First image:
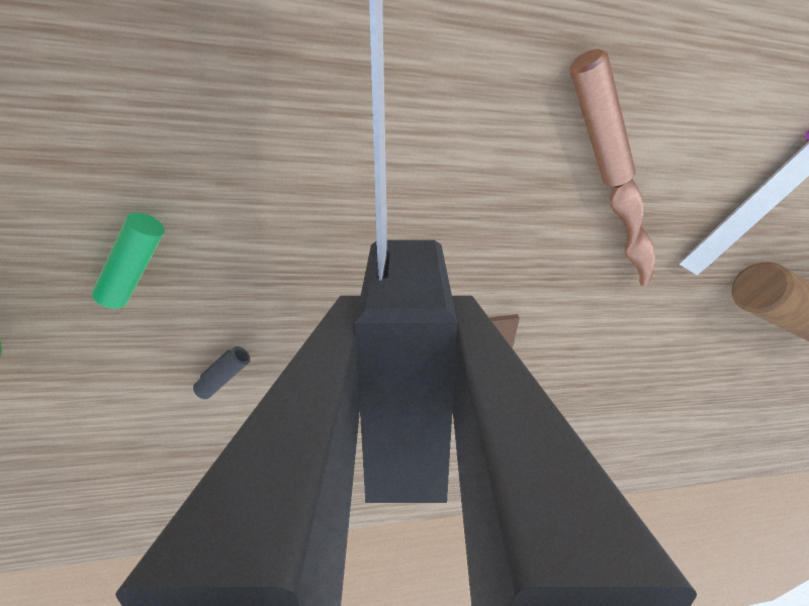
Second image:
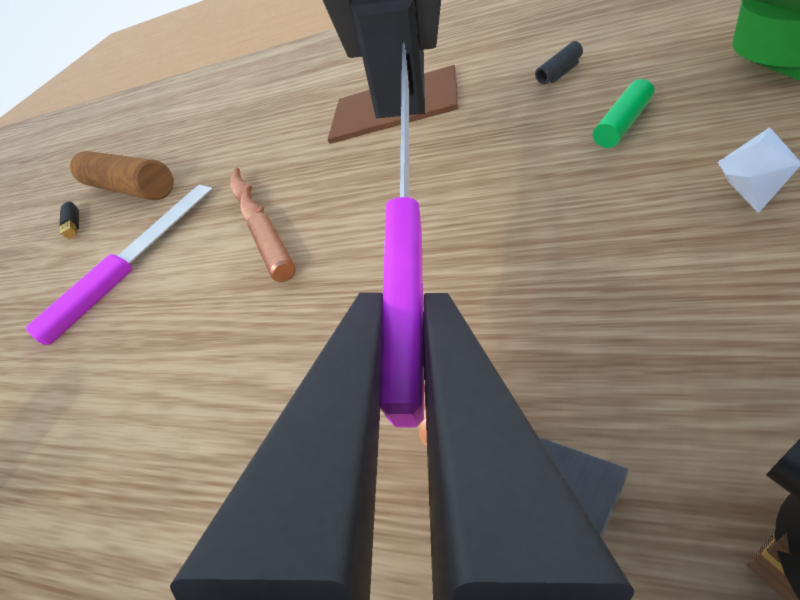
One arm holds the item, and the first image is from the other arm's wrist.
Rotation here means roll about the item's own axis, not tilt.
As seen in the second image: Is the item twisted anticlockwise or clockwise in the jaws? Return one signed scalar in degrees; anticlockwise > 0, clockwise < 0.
6
